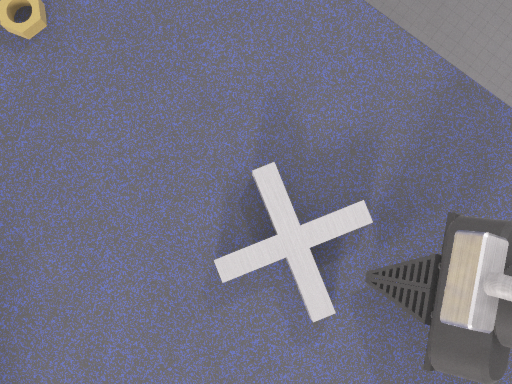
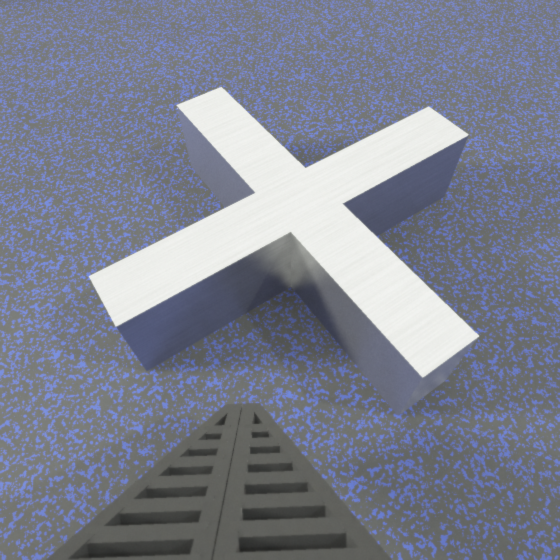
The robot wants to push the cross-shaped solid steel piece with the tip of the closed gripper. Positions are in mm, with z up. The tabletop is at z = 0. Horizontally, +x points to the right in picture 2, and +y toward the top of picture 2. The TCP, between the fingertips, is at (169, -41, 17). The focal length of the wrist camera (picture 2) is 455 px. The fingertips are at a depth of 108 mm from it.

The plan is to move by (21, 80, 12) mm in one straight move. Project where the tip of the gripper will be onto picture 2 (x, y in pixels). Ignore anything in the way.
(319, 159)

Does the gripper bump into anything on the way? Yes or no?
Yes

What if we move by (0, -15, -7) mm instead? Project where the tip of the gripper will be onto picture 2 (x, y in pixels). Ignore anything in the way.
(244, 503)

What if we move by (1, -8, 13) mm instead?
(240, 449)

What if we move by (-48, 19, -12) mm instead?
(83, 377)

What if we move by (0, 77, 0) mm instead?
(254, 194)

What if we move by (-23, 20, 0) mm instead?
(160, 354)

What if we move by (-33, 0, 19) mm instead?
(72, 404)
